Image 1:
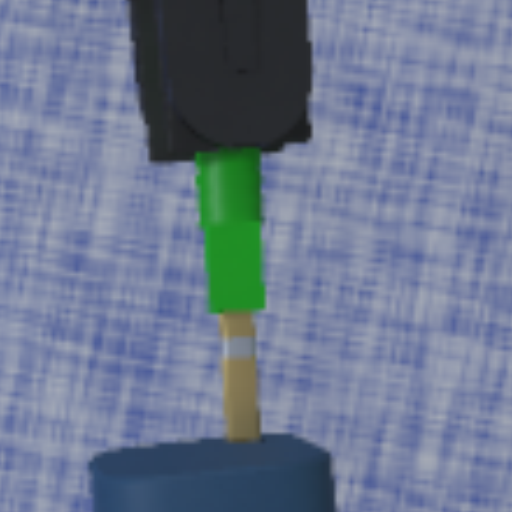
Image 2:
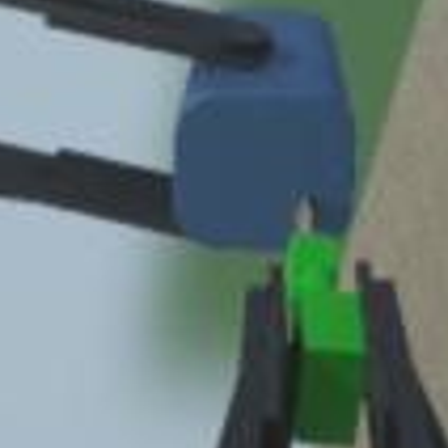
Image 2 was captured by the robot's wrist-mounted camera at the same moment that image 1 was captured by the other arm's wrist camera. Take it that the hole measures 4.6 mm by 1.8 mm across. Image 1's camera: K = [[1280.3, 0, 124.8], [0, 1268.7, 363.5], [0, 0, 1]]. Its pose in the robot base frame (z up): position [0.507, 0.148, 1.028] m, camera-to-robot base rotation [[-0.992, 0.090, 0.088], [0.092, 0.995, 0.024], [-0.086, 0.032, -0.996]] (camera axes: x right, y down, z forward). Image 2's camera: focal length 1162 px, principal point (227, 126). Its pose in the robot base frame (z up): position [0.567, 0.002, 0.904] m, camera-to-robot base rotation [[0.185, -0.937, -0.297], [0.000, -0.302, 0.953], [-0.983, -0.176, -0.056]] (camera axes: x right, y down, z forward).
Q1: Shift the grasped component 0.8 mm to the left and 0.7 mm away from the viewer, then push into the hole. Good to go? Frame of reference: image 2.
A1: Not yet. That move goes the wrong way. Tilt the grasped component's back end 2.5° toward the viewer, pivoting on its tip. Turn it 5.2° anticlockwise, as seen from its back end. Shift the grasped component 0.8 mm to the right and 0.7 mm away from the viewer. Then slide it straight in.

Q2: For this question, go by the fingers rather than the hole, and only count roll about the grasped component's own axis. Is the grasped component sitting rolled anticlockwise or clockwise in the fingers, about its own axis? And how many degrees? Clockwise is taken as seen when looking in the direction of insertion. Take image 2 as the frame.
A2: Hard to tell from this view: somewhere between 31.0° clockwise and 6.0° anticlockwise. I'd look again from closer, or from another side.

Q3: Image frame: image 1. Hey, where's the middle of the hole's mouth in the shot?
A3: (247, 440)

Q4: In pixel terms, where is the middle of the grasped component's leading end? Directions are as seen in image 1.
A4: (243, 440)

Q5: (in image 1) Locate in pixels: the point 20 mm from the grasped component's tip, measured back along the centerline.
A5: (233, 267)

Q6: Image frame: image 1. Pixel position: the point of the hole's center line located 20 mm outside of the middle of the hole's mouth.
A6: (231, 269)

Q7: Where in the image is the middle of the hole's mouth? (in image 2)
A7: (309, 213)

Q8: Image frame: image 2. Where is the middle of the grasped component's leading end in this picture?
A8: (303, 210)

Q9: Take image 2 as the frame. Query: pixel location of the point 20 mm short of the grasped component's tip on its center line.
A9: (312, 271)

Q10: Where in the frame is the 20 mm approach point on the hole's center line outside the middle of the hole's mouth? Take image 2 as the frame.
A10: (313, 269)

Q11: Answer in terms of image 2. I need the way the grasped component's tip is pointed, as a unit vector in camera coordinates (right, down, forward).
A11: [0.00, -0.33, 0.94]

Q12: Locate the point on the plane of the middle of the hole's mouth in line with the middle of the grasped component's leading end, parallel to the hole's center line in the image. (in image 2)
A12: (303, 209)

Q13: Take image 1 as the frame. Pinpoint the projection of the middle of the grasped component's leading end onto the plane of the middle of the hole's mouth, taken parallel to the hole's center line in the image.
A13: (243, 442)
